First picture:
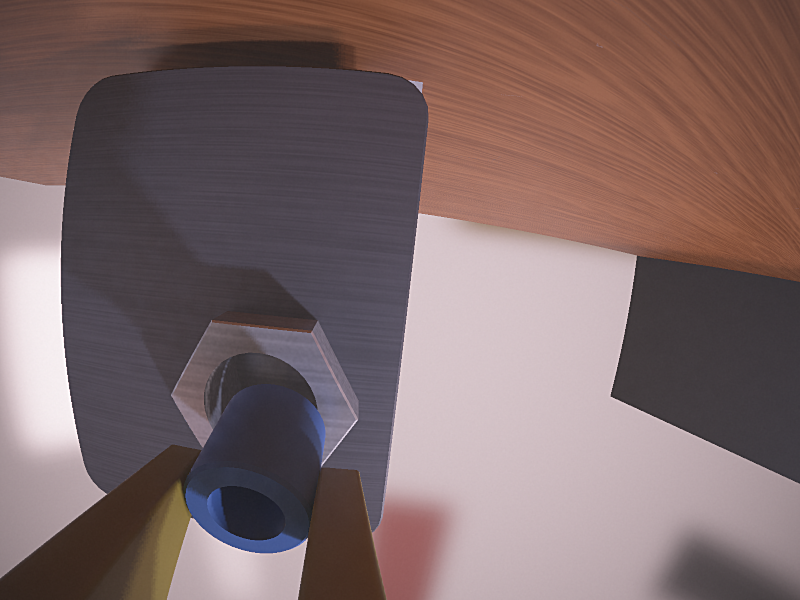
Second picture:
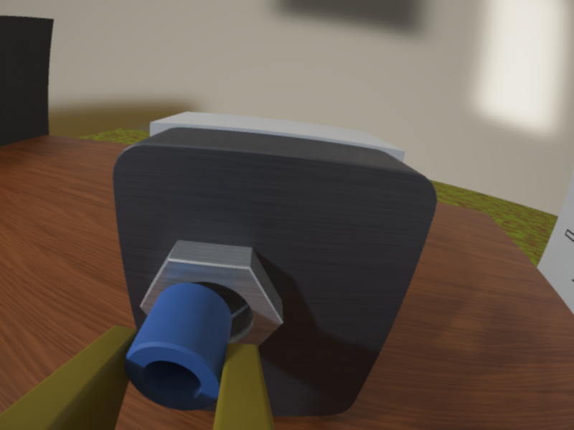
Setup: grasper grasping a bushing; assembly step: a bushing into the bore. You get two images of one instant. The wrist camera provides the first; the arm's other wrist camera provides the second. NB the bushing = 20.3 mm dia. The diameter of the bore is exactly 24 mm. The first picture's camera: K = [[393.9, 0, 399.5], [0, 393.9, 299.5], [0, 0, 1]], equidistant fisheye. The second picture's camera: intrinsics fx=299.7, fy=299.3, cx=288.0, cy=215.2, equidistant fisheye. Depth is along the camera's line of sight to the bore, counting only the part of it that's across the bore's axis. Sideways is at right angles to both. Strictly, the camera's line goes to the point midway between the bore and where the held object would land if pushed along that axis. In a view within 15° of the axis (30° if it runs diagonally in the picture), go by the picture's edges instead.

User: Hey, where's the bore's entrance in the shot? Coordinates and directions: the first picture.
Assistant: (258, 409)
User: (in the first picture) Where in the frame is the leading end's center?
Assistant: (274, 429)
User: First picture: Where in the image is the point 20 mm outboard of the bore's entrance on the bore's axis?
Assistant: (229, 462)
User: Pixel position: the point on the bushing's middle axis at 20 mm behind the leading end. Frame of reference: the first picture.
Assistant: (249, 501)
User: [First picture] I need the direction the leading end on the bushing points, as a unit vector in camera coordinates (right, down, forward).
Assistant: [-0.08, -0.28, 0.96]
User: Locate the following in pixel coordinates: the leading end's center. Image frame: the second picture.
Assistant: (192, 316)
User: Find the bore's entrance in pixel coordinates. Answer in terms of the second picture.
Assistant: (209, 317)
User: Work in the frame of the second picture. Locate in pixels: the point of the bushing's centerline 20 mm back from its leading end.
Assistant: (174, 371)
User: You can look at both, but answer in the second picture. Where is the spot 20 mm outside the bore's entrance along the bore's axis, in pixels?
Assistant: (196, 376)
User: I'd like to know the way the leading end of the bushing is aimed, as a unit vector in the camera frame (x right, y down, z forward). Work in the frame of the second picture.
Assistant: [-0.08, -0.28, 0.96]
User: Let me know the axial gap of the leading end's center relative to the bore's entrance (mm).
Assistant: 3 mm
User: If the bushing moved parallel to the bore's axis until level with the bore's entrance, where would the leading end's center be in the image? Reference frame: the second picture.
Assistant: (195, 309)
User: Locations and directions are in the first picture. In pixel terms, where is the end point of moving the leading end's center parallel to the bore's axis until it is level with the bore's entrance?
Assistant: (277, 422)
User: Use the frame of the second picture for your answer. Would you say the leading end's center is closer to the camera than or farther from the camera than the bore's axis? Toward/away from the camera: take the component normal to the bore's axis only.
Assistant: closer
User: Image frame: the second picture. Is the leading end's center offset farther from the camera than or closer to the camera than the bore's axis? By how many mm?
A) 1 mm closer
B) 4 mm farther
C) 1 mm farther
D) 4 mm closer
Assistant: A
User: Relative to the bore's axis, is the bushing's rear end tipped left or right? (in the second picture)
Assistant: left
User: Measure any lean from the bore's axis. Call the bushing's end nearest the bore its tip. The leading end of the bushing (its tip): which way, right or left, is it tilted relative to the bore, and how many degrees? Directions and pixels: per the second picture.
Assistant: Right, 2°
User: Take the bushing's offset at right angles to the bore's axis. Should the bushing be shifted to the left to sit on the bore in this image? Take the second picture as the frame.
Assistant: No
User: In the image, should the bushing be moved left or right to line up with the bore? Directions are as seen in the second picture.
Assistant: Right
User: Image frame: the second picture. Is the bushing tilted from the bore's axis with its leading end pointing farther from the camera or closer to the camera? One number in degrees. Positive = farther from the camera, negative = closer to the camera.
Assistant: 7
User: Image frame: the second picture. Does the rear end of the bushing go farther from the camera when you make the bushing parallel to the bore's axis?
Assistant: yes
